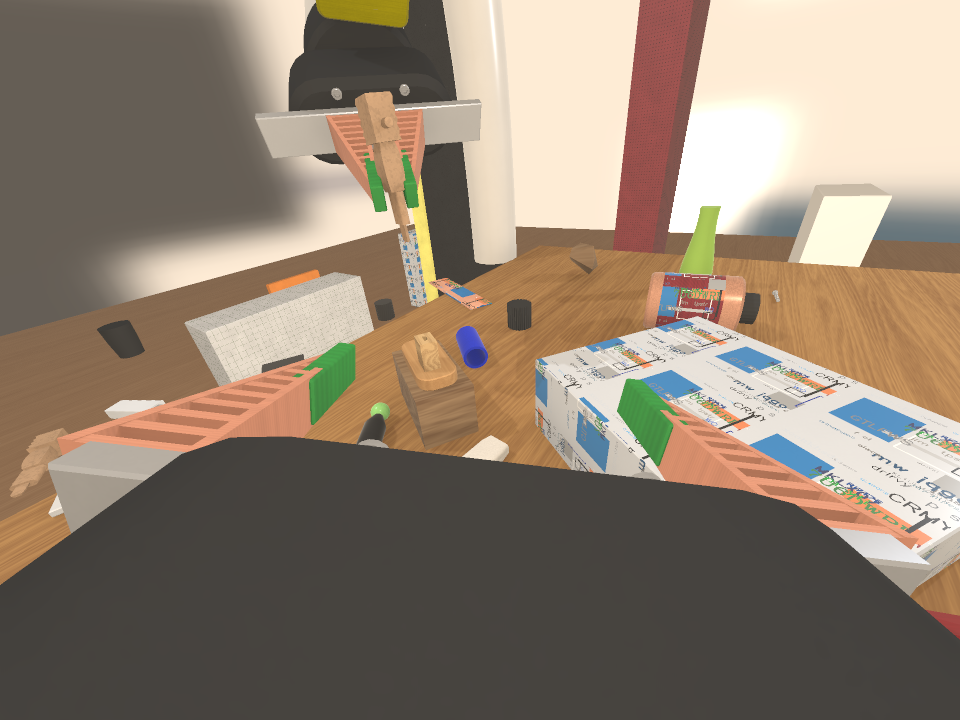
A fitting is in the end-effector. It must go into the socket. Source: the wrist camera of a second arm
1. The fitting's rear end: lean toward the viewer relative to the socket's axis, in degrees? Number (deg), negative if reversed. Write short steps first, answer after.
If it were straight, the fitting would be seen about 79° from end-on
It's seen about 79° from end-on
Its rear end leans 79 - 79 = 0°
=> 0
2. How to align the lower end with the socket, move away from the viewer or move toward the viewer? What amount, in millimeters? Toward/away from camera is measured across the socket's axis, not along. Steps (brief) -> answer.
Lower end at [407, 241], socket at [424, 338]
Gap along the axis ≈ 53.1 mm
Pushed straight in, it lands at [424, 338]
Its miss has a component of 0.2 px toward the viewer
Scale that way ≈ 0.77 px/mm
Offset = 0.2 / 0.77 = 0.3 mm
=> 0.3 mm away
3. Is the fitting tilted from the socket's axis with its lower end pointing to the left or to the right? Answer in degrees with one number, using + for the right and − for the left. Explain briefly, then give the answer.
Lower end at [407, 241]
50 mm back along its center line: [377, 118]
If it were straight, that would be at [385, 117]
The difference has a component of 7.3 px to the left
At about 2.45 px/mm, that's 7.3 / 2.45 = 3.0 mm
Its rear end leans asin(3.0 / 50) = 3° that way, so its lower end points to the right
=> 3
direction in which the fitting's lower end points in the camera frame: [0.14, 0.84, 0.52]
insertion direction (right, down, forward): [0.08, 0.86, 0.51]
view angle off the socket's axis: 64°
